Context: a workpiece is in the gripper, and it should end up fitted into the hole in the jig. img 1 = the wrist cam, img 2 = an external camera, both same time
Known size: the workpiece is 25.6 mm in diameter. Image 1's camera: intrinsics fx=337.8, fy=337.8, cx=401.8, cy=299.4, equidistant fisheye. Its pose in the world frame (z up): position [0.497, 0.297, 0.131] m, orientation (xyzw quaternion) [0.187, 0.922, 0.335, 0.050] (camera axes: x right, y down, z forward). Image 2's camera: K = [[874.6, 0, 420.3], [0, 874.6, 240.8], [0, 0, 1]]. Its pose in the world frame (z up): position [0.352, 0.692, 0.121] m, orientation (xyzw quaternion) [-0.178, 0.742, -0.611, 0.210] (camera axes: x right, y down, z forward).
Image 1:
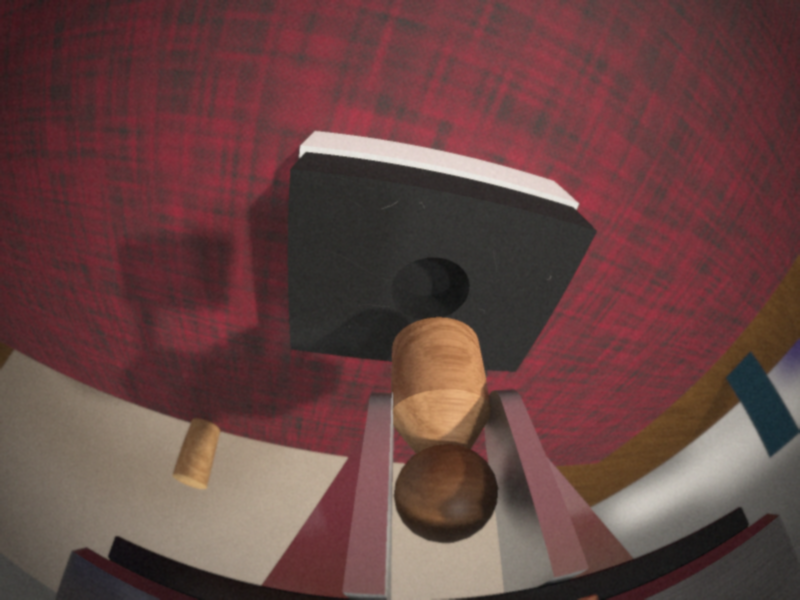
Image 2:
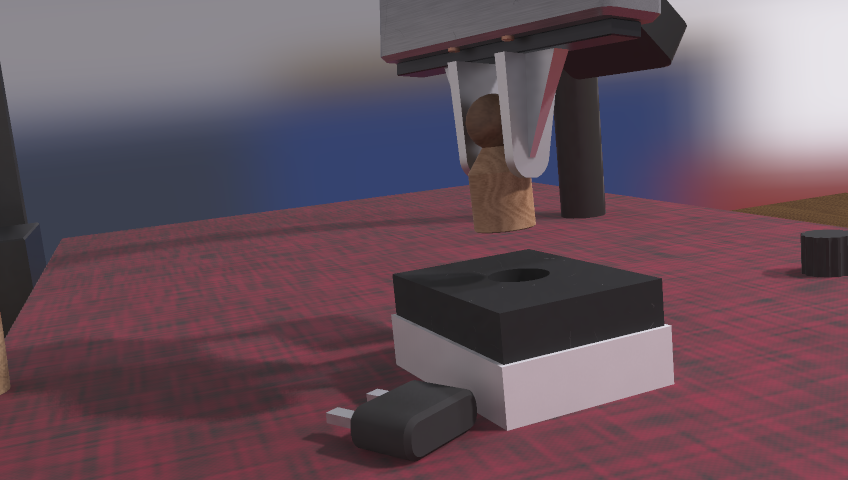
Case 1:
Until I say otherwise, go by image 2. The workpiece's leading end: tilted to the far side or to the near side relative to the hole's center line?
near side

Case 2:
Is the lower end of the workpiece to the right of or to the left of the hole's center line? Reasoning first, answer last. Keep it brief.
Leading end at (505, 228), hole at (518, 275)
Gap along the axis ≈ 20.9 mm
Pushed straight in, it lands at (509, 277)
Its miss has a component of 9.8 px left
Scale that way ≈ 2.39 px/mm
Offset = 9.8 / 2.39 = 4.1 mm
Final answer: left

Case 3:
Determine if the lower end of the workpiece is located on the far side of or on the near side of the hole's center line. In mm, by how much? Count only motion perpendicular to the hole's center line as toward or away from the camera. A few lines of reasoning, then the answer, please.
Image 2: leading end at (505, 228), hole at (518, 275)
Image 1: leading end at (435, 348), hole at (430, 290)
Let g be the gap along the axis, d the offset away from image 2's camera, and s the offset to the right in image 2
s ≈ -4.1 mm
In image 2 it looks 19.7 mm out along the axis: 0.98 g + 0.21 d = 19.7
In image 1 it looks 17.0 mm out along the axis: 0.62 g - 0.61 d - 0.49 s = 17.0
Solving: g = 20.8 mm, d = -3.4 mm
Final answer: near side, 3.4 mm

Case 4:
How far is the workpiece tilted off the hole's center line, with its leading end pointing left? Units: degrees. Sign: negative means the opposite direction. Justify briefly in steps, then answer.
Leading end at (505, 228)
50 mm back along its center line: (492, 107)
If it were straight, that would be at (495, 107)
The difference has a component of 3.4 px left
At about 2.47 px/mm, that's 3.4 / 2.47 = 1.4 mm
Its back end leans asin(1.4 / 50) = 2° that way, so its leading end points right
Final answer: -2
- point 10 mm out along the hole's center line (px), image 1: (434, 310)
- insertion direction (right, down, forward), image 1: [-0.03, -0.64, 0.77]
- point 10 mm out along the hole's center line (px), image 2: (516, 251)
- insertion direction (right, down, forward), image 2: [0.10, 0.98, 0.16]
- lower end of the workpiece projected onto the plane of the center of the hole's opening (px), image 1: (429, 302)

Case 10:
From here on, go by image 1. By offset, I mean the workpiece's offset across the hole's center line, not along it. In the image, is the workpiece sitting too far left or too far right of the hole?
Left
